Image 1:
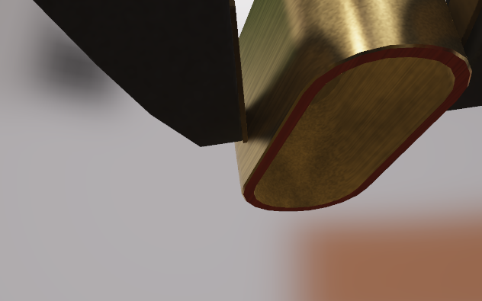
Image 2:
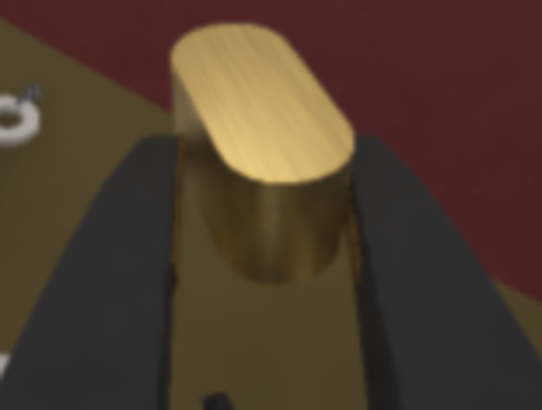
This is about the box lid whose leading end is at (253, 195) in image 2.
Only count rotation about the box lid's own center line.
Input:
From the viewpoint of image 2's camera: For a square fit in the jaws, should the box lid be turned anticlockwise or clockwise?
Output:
Clockwise

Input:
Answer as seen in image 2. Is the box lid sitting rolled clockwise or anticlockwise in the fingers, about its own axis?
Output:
Anticlockwise

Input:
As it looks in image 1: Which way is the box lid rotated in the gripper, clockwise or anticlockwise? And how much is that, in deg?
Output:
Clockwise, 19 degrees
